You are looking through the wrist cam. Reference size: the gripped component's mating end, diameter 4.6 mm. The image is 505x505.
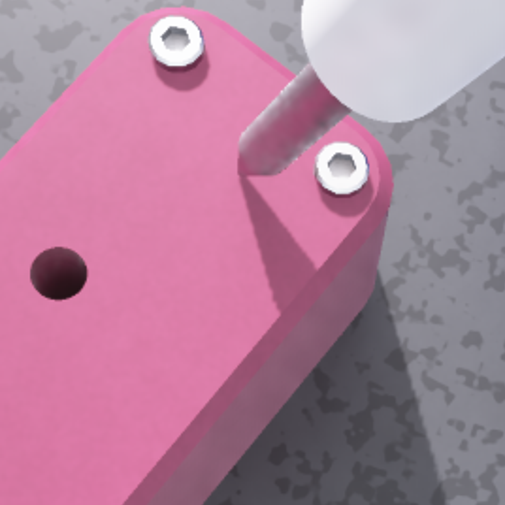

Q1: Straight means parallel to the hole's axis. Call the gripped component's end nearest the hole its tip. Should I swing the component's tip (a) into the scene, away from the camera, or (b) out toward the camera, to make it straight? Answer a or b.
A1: b
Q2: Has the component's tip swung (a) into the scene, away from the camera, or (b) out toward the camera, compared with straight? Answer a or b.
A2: a
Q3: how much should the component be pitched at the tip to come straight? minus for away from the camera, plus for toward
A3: +12°
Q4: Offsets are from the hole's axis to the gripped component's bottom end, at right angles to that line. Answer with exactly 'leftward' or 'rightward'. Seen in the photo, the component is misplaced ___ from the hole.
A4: rightward
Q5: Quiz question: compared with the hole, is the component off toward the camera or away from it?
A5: Away from it
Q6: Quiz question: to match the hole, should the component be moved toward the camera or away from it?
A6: Toward it
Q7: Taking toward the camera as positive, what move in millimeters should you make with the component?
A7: 5 mm
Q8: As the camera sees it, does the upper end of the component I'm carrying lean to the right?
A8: Yes
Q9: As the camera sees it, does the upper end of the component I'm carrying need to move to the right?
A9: No
